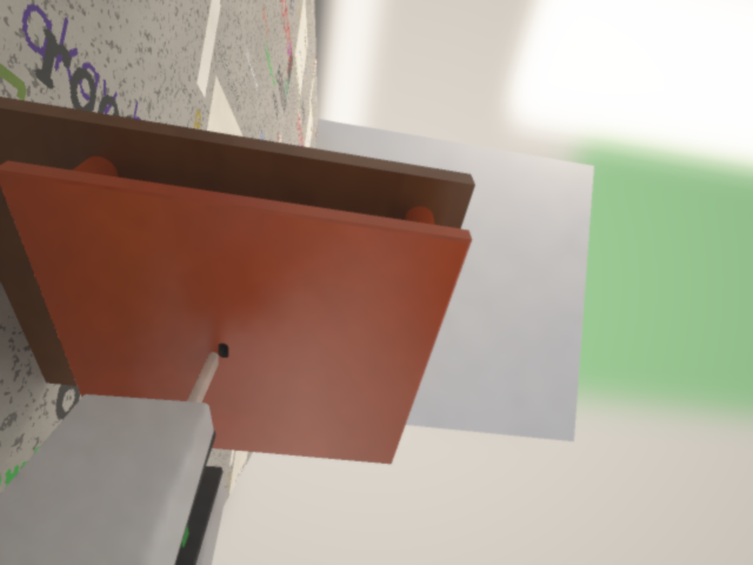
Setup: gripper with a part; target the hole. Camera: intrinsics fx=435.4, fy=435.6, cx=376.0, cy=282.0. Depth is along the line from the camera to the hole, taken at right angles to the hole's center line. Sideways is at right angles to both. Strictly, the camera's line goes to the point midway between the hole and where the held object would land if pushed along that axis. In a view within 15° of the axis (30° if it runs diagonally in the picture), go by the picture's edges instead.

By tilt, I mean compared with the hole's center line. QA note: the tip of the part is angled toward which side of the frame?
Right

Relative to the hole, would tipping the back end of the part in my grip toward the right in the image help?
Yes
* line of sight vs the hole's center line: 49°
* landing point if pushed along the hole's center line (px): (214, 357)

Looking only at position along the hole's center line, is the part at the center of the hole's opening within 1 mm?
yes
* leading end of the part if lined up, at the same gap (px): (223, 351)

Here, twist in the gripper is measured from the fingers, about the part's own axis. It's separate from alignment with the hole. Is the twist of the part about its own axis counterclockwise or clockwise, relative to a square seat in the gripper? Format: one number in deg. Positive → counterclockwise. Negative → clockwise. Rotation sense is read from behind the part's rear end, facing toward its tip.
-3
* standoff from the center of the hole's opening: 0.2 mm

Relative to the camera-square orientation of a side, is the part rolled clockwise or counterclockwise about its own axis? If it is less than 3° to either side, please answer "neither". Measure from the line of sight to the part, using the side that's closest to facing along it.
counterclockwise
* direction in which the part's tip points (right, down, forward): [0.03, -0.58, 0.82]

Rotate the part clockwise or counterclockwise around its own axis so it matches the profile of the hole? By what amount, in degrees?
0°

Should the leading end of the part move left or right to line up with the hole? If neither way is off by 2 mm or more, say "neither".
neither

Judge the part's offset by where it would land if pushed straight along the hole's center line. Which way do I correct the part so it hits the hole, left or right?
right
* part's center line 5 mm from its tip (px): (204, 380)
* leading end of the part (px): (214, 358)

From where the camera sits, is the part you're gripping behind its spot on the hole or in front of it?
Behind

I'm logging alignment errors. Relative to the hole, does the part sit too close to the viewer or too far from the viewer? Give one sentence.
It sits too far from the viewer.
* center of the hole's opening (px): (223, 350)
